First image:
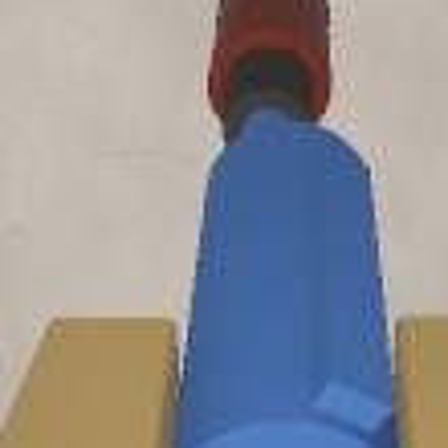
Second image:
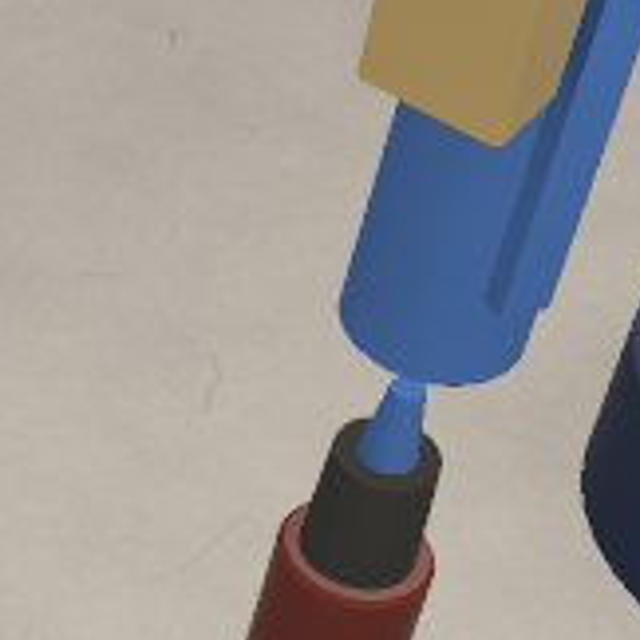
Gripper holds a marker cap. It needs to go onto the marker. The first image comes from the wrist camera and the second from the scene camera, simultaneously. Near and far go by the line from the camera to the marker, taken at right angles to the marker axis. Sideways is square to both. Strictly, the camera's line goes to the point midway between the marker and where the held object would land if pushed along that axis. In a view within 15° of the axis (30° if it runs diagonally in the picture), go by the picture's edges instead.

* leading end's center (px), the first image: (289, 195)
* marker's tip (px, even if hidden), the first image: (265, 162)
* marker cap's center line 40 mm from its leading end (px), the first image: (286, 444)
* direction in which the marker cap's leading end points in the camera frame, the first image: [-0.01, -0.43, 0.90]
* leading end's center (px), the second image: (431, 324)
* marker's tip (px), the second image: (408, 388)
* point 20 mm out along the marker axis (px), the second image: (464, 214)
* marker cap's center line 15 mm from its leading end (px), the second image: (474, 190)
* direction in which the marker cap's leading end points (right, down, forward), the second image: [-0.07, 0.69, 0.72]
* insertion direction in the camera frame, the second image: [-0.07, 0.69, 0.72]
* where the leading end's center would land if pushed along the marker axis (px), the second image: (404, 407)
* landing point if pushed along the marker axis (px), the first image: (289, 153)
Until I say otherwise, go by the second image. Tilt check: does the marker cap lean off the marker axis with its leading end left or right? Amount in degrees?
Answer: 0°
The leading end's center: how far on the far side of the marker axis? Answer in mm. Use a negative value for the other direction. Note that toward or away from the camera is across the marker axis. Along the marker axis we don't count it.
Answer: -2.7
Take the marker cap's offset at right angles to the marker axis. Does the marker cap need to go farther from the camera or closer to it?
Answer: Farther from the camera, by 2.7 mm.
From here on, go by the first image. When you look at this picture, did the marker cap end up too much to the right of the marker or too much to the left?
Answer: right
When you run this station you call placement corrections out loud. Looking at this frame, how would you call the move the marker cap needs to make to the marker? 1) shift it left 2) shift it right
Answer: 1
